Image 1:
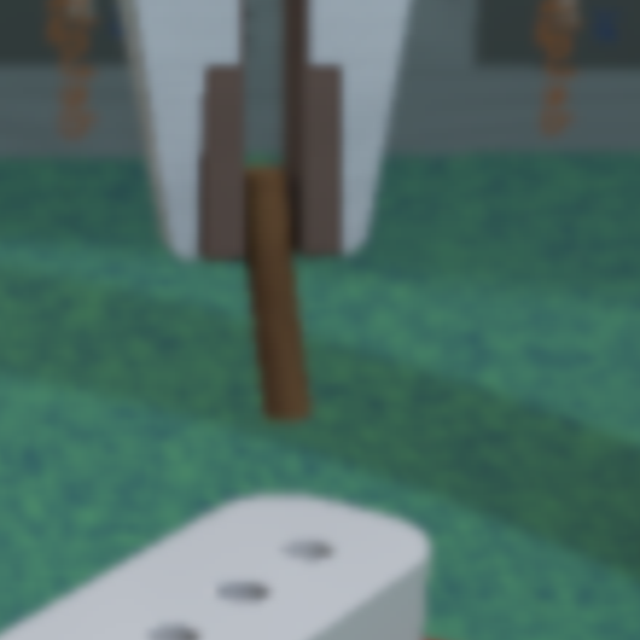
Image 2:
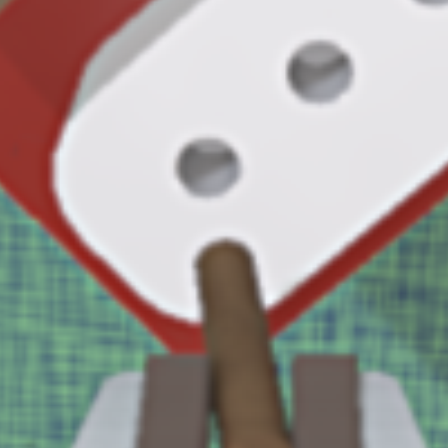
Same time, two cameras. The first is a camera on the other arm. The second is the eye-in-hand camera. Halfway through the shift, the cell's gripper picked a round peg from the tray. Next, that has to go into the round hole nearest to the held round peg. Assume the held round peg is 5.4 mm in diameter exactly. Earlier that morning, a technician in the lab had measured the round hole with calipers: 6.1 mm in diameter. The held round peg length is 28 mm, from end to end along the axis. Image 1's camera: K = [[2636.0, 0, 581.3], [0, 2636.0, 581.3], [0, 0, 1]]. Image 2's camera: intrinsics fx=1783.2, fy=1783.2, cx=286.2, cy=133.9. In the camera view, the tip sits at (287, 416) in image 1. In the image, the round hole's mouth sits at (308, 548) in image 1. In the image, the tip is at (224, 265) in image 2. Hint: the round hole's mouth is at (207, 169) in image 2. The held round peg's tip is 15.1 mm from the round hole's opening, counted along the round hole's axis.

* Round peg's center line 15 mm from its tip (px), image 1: (272, 285)
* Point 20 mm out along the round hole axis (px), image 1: (315, 383)
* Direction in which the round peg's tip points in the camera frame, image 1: [0.08, 0.94, 0.34]
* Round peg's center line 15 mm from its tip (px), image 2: (241, 364)
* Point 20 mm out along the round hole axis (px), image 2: (197, 255)
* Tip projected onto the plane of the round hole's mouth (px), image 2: (230, 199)
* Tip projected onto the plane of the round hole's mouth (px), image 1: (283, 539)
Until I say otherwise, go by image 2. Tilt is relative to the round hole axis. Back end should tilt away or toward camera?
toward
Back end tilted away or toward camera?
away
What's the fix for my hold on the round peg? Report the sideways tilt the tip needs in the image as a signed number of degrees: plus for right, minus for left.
8°
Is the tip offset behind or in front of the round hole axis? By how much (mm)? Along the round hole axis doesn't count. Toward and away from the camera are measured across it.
3 mm behind
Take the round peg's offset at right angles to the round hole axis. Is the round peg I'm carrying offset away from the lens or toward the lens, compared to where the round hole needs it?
It's offset away from the lens.
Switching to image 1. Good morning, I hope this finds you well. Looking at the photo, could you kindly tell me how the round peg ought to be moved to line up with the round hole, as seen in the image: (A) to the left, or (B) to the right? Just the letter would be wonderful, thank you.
B
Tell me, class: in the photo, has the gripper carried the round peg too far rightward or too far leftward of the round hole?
It has carried it too far leftward.
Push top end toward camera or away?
toward
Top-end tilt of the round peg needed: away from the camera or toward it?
The top end needs tilting 5° toward the camera.
